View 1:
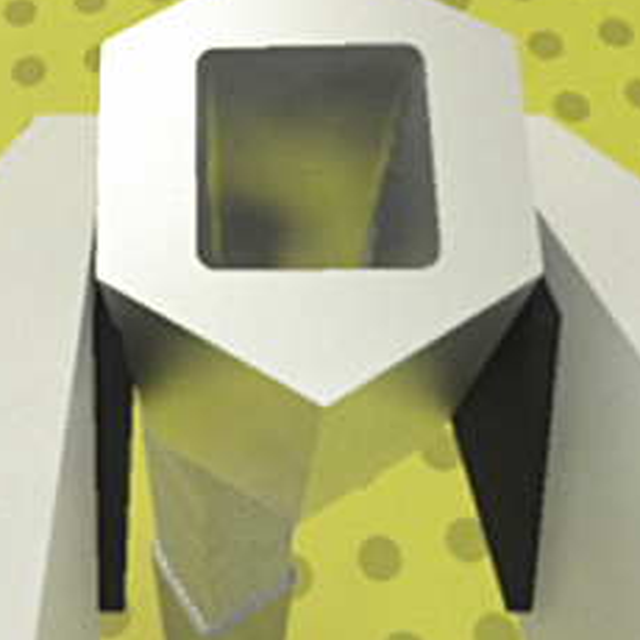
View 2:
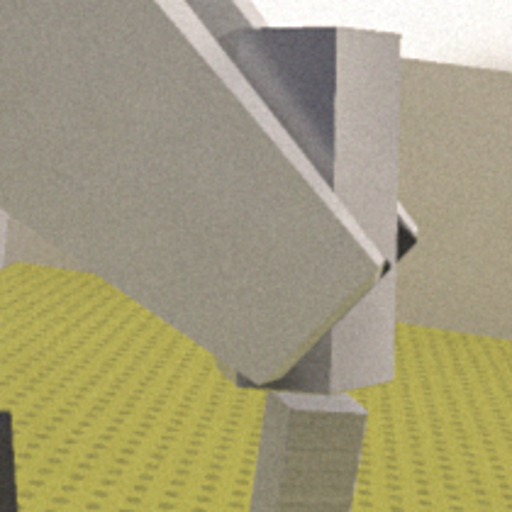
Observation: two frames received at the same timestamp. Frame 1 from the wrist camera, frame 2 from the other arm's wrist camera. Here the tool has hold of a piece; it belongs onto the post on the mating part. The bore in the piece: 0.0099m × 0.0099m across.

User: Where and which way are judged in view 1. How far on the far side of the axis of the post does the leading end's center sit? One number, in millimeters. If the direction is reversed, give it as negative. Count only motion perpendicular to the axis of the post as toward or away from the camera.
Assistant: -0.9
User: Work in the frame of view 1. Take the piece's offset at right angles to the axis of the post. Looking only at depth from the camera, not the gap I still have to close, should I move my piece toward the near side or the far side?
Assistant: Toward the far side.
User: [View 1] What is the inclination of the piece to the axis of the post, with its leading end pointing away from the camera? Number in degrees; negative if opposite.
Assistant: 8
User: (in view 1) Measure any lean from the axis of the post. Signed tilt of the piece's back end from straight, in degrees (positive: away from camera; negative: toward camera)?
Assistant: -8°
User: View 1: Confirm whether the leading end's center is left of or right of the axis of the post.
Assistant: Right
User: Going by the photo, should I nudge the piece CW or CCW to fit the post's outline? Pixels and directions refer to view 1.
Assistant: Nudge it 33° CCW.
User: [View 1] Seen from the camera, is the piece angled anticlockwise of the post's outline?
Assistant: No
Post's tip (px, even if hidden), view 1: [222, 358]
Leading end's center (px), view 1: [292, 357]
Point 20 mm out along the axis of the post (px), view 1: [222, 225]
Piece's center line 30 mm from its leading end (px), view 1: [307, 210]
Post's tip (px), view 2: [317, 398]
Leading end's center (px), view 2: [302, 376]
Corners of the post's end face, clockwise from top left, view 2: [266, 383], [340, 388], [370, 413], [292, 409]
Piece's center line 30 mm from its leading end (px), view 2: [306, 106]
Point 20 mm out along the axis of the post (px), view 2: [344, 230]
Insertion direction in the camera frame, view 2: [-0.14, 0.97, 0.19]
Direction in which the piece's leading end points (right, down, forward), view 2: [-0.01, 0.99, 0.13]
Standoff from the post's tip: 3.4 mm
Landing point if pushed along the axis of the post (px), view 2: [297, 405]
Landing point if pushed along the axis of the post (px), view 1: [290, 376]
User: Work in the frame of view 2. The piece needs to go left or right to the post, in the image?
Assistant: Right
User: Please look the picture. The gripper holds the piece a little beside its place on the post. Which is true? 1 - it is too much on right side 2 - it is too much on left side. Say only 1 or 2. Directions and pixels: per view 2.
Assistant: 2
